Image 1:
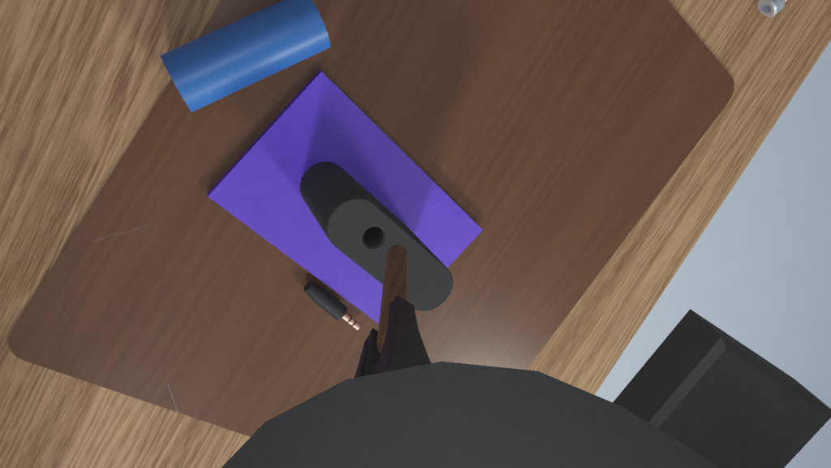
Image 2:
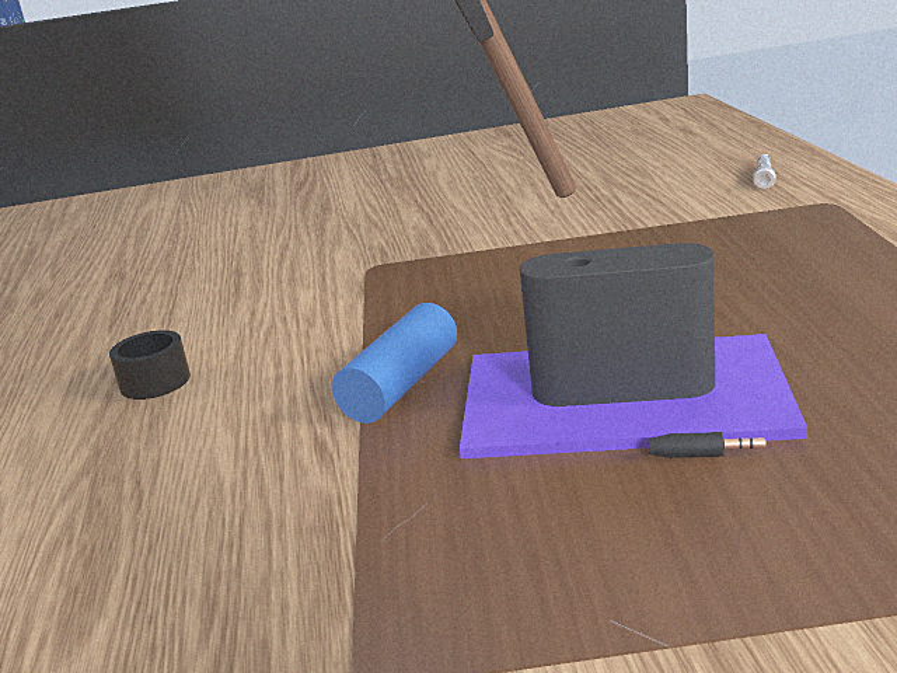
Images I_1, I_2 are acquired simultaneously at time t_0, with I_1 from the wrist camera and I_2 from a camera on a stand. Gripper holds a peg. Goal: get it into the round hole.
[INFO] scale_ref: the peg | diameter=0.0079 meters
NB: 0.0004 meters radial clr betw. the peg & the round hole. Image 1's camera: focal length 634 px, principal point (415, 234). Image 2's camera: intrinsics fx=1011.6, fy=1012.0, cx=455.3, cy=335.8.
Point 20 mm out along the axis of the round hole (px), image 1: (390, 257)
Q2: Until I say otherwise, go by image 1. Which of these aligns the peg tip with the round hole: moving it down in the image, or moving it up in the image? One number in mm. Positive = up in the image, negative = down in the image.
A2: -3.3
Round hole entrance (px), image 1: (374, 237)
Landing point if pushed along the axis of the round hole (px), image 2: (572, 258)
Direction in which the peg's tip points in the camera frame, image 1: [-0.01, -0.26, 0.96]
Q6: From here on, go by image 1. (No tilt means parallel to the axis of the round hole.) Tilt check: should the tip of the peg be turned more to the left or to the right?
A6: left
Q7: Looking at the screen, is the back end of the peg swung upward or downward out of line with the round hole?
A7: upward
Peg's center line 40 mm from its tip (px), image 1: (395, 292)
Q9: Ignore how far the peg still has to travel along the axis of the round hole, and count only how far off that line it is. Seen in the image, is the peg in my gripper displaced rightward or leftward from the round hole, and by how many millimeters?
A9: Rightward, 1.1 mm
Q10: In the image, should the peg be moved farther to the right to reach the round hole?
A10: No
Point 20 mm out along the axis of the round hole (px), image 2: (573, 208)
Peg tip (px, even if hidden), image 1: (397, 254)
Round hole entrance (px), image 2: (577, 261)
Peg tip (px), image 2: (567, 192)
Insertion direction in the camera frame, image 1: [-0.36, -0.37, 0.86]
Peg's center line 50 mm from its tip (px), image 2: (506, 69)
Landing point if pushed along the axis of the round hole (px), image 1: (376, 229)
